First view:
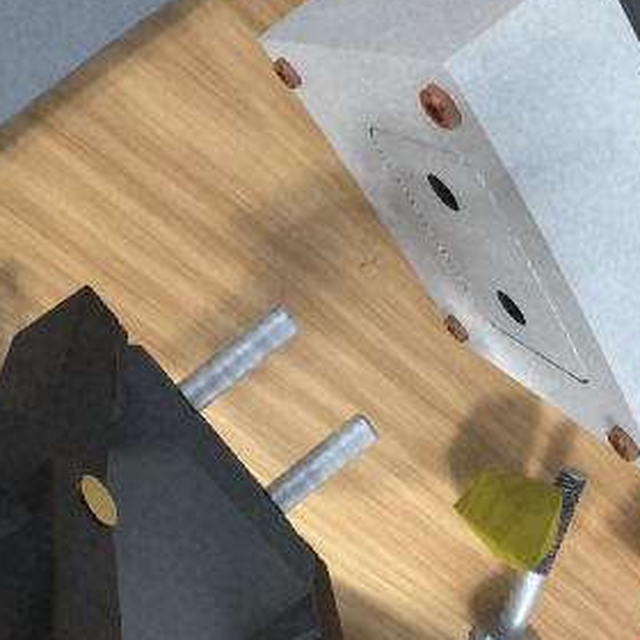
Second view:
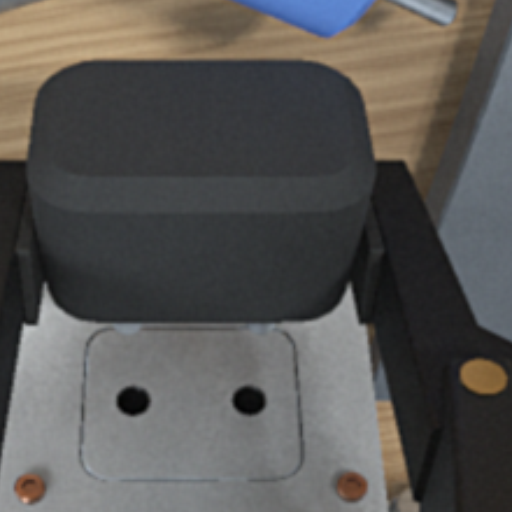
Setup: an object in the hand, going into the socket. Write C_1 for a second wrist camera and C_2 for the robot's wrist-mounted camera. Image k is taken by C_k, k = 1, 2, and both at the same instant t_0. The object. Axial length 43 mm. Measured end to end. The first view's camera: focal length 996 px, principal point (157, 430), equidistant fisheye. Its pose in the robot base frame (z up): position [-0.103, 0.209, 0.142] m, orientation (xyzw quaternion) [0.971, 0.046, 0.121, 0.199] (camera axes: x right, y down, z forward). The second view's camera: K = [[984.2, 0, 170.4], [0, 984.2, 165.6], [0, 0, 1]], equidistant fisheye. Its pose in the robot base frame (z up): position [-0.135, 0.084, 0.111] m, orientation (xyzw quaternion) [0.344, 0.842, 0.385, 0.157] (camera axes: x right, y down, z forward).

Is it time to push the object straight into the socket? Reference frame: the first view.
Yes. It's lined up and straight, so push it straight in.
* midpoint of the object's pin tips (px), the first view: (332, 371)
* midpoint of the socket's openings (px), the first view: (478, 252)
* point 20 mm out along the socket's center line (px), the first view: (357, 351)
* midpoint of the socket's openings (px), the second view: (191, 400)
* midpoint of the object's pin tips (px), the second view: (194, 323)
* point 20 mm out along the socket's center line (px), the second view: (193, 338)
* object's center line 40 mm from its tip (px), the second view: (200, 134)
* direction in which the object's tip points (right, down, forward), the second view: [0.00, 0.65, 0.76]
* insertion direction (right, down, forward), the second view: [0.00, 0.65, 0.76]
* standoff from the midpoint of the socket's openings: 24 mm
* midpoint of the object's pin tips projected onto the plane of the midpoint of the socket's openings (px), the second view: (191, 400)
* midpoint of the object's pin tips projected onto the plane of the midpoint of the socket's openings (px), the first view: (478, 251)
